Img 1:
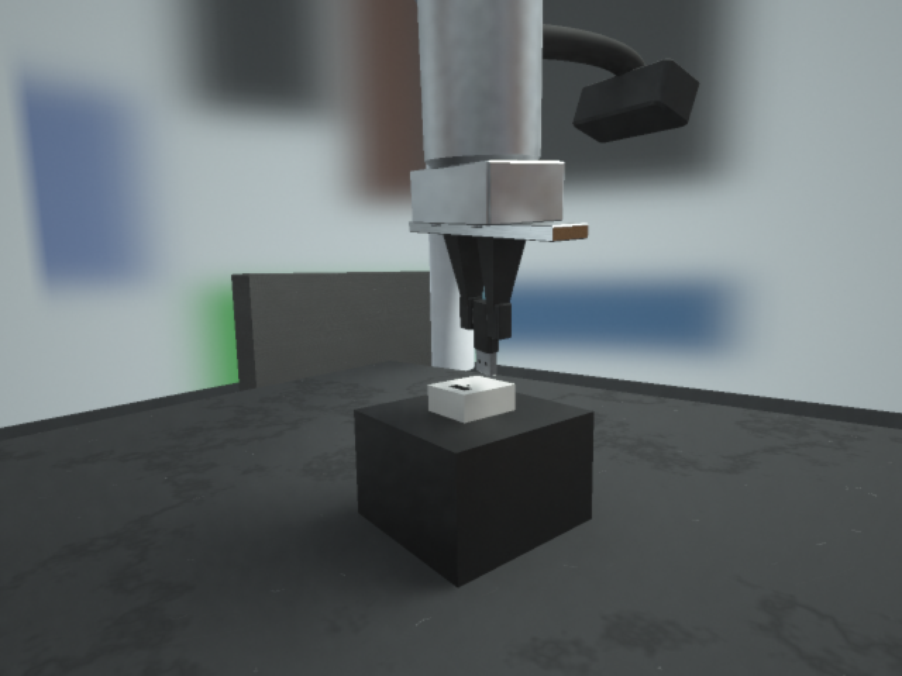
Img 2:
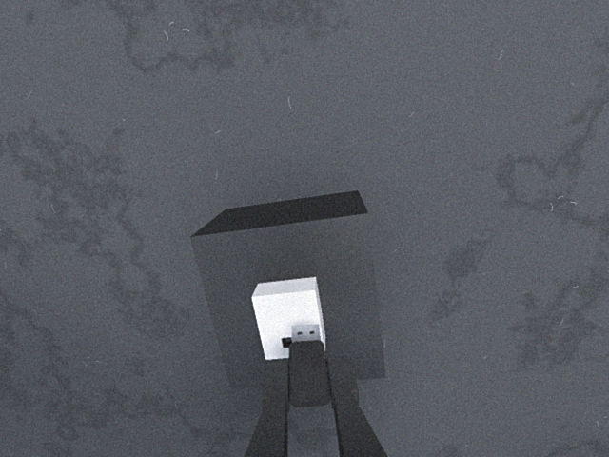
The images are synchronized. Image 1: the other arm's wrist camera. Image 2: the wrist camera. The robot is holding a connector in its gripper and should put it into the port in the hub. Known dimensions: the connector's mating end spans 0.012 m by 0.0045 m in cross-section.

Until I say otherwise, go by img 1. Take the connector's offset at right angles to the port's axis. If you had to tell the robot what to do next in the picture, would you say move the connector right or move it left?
I'd say move it left.
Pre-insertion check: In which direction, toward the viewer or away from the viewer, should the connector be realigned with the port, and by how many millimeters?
Toward the viewer, 2.1 mm
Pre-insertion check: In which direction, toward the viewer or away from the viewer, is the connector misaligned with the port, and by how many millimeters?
Away from the viewer, 2.1 mm
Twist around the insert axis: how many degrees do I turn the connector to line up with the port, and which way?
6°, counterclockwise
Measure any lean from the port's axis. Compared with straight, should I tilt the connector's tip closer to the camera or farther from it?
Closer to the camera.
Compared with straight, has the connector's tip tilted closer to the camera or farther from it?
Farther from the camera.
